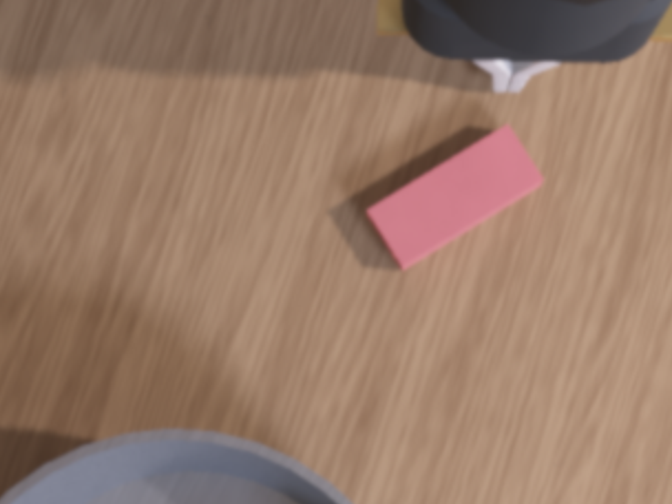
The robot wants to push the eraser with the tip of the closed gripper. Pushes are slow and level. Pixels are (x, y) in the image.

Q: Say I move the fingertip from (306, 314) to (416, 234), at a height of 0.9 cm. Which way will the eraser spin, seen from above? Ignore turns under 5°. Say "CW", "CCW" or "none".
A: none
